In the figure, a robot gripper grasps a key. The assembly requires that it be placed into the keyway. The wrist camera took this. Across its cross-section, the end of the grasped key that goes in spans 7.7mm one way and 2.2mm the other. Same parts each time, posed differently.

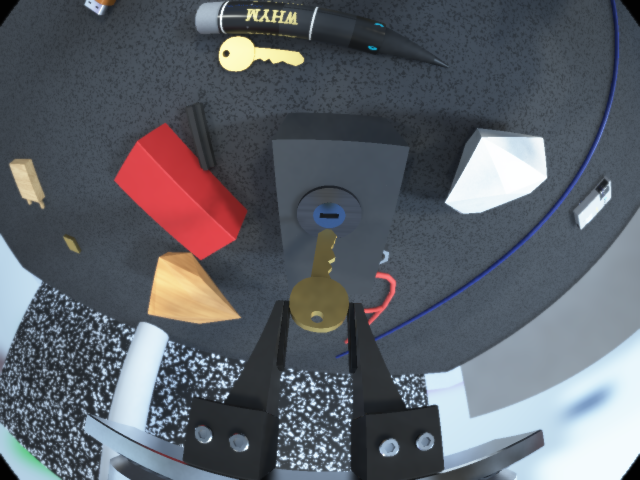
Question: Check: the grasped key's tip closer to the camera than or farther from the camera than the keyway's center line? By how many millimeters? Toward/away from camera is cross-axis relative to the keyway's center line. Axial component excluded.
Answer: Farther, 1.3 mm
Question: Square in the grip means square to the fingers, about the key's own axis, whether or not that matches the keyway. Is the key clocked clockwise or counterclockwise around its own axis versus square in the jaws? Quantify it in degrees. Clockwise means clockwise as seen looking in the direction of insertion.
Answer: Clockwise, 3 degrees
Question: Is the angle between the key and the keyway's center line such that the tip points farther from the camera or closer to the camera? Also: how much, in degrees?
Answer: Closer, 2 degrees
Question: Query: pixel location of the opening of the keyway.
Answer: (329, 215)
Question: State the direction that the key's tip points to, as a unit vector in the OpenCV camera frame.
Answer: [0.11, -0.71, 0.70]
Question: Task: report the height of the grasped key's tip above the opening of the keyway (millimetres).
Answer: 8.4 mm

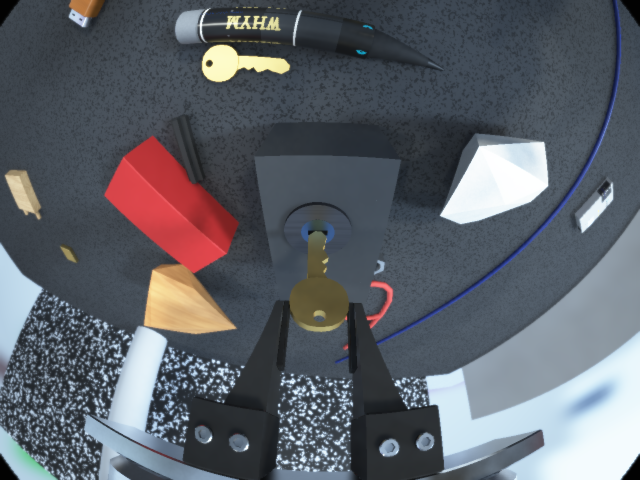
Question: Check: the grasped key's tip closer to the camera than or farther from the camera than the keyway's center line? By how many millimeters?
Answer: Closer, 0.1 mm
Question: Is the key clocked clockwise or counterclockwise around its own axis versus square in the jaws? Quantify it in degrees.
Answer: Clockwise, 3 degrees
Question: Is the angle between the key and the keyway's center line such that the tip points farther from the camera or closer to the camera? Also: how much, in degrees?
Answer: Farther, 1 degree
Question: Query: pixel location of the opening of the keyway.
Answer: (317, 232)
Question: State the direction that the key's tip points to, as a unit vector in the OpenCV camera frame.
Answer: [-0.02, -0.68, 0.73]
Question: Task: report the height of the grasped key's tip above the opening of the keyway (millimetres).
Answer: 0.5 mm

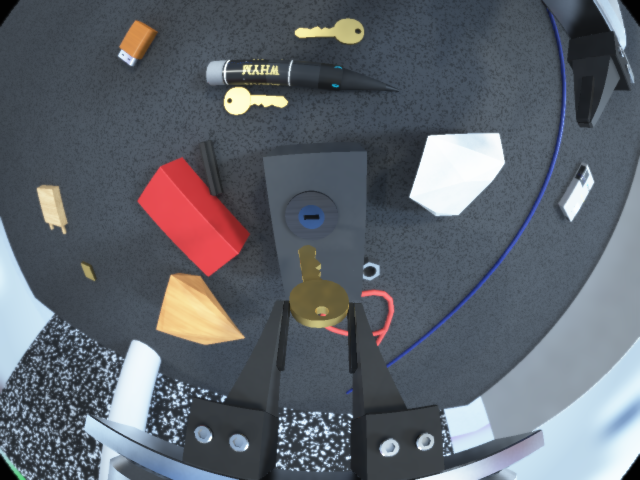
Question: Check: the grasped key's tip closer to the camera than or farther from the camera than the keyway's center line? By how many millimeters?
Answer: Farther, 2.0 mm
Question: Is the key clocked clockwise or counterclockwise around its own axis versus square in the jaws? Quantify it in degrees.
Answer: 0 degrees
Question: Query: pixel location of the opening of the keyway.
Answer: (311, 217)
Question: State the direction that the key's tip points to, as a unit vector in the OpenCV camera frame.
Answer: [-0.16, -0.49, 0.86]
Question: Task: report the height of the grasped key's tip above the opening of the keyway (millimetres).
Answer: 26.7 mm

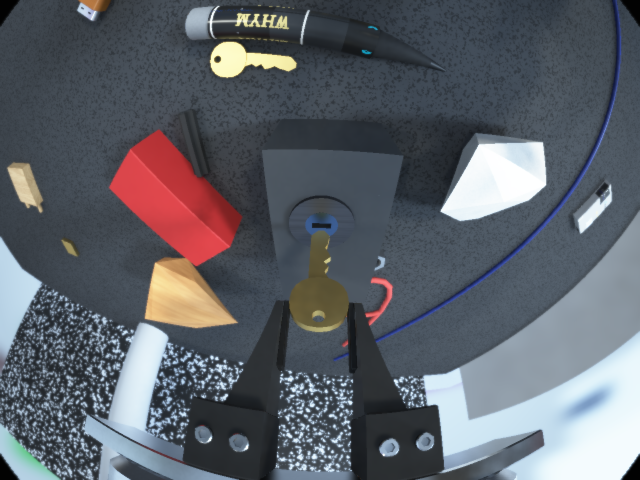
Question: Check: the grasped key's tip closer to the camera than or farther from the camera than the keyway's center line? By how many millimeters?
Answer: 0.0 mm
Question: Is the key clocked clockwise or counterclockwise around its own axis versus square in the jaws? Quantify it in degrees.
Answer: 0 degrees
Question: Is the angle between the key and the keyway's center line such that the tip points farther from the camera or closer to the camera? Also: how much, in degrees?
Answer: 0 degrees
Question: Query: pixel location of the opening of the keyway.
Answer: (321, 225)
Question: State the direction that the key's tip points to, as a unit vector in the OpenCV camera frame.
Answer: [0.03, -0.69, 0.72]
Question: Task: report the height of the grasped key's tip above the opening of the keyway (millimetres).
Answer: 4.4 mm

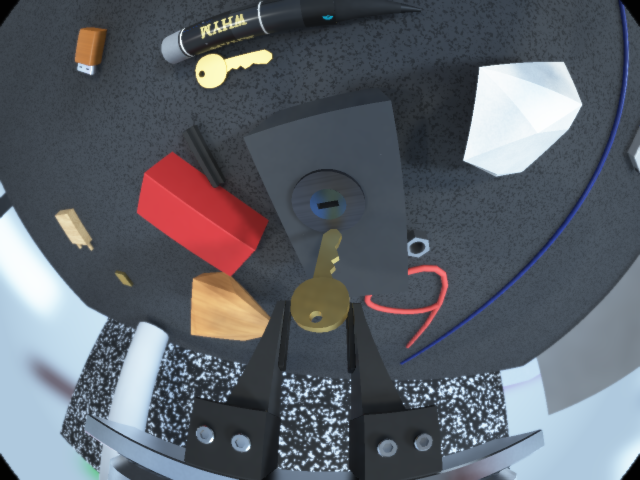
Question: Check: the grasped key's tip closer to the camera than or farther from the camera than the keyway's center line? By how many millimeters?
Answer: Farther, 11.5 mm
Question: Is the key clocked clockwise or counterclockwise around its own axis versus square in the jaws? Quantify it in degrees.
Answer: Counterclockwise, 12 degrees
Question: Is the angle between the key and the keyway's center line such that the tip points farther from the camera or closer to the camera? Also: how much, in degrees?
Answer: Closer, 4 degrees
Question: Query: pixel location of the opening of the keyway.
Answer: (327, 204)
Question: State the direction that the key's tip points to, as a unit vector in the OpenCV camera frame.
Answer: [0.17, -0.71, 0.68]
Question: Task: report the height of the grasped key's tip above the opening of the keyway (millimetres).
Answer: 0.9 mm

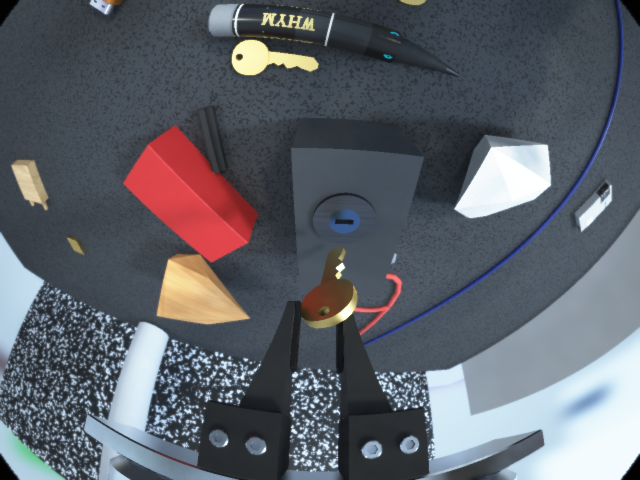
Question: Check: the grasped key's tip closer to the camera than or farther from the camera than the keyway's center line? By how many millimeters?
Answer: Farther, 6.8 mm
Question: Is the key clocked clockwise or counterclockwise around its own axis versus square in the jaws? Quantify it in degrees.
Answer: Counterclockwise, 28 degrees
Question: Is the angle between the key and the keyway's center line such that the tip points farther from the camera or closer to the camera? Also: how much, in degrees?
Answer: Farther, 16 degrees
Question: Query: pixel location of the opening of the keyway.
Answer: (344, 221)
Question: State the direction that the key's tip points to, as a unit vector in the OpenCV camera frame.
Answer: [0.15, -0.47, 0.87]
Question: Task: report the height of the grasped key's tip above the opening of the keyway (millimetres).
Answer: 9.8 mm

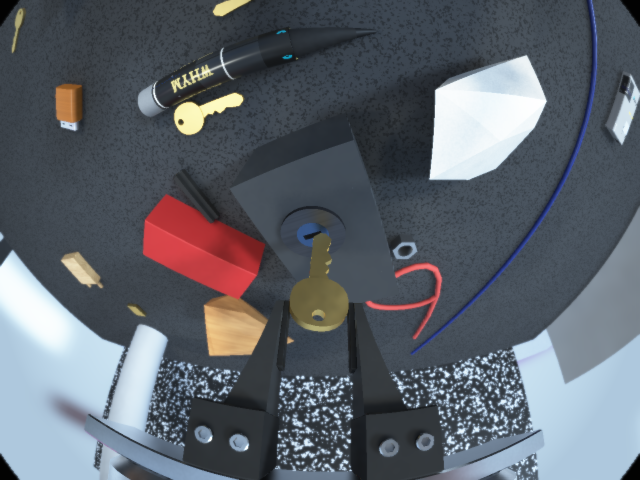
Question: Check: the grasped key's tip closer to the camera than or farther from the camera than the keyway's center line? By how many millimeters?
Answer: Closer, 2.2 mm
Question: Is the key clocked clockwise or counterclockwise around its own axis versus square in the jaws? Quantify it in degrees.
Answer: Clockwise, 7 degrees
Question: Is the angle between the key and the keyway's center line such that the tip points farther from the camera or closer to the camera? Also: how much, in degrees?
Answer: Farther, 2 degrees
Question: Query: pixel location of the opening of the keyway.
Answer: (312, 235)
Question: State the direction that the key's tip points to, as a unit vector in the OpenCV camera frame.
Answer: [0.05, -0.65, 0.76]
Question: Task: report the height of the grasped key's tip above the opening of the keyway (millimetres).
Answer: 2.2 mm

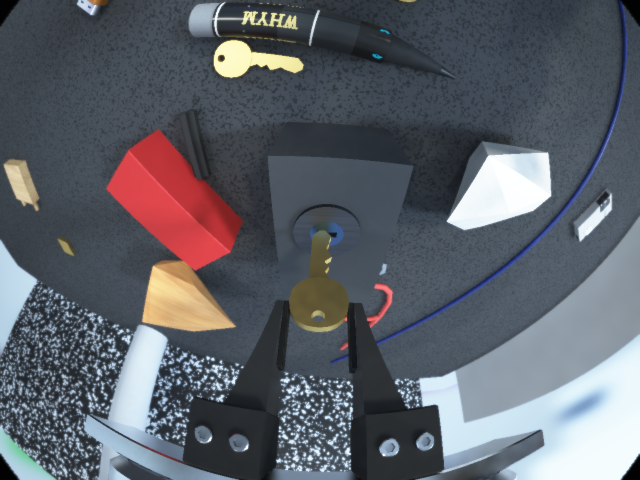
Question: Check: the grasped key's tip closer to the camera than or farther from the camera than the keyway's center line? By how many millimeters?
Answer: Closer, 1.1 mm
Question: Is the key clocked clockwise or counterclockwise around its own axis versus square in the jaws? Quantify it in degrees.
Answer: 0 degrees
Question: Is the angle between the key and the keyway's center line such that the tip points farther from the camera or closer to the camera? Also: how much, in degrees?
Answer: 0 degrees
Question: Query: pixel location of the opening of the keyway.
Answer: (326, 234)
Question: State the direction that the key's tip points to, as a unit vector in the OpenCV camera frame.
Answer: [0.04, -0.69, 0.72]
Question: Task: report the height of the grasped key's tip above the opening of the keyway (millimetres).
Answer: 0.2 mm
